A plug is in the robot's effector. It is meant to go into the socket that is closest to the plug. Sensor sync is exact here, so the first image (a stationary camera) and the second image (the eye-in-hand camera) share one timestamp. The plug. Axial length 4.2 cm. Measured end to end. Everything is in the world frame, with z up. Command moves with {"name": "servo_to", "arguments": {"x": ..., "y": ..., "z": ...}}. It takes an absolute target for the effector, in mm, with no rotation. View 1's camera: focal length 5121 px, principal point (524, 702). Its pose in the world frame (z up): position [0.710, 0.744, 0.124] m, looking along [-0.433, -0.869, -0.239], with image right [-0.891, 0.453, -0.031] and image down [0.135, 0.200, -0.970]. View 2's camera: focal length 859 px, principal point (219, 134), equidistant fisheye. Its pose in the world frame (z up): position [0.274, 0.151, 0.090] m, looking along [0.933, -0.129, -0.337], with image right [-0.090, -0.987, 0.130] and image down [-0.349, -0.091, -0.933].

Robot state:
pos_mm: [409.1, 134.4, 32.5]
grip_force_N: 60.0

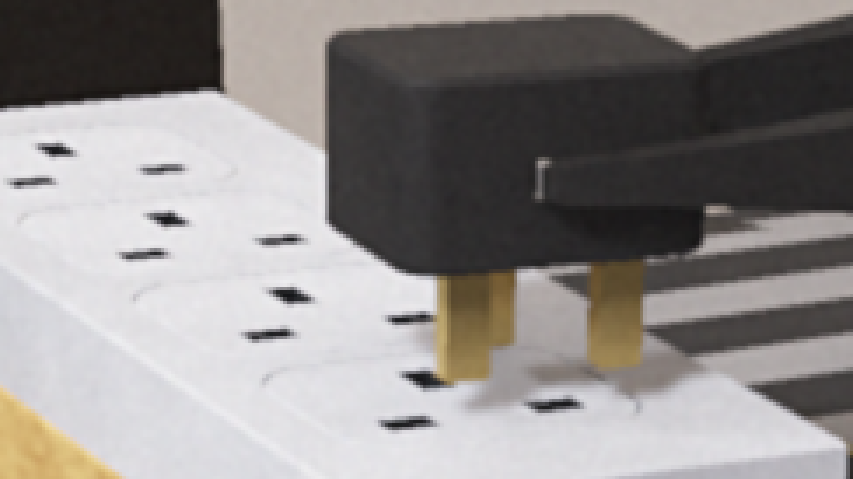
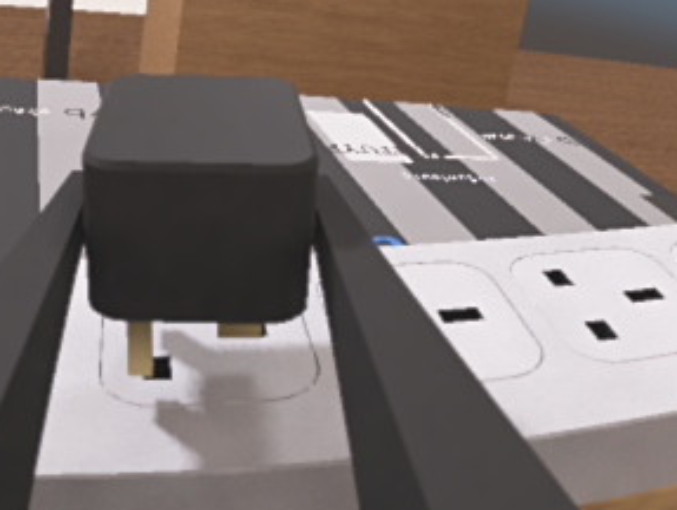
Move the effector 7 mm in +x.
{"name": "servo_to", "arguments": {"x": 416.1, "y": 134.4, "z": 32.5}}

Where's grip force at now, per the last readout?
60.0 N

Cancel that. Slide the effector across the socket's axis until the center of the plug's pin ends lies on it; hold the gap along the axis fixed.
{"name": "servo_to", "arguments": {"x": 417.2, "y": 132.5, "z": 32.8}}
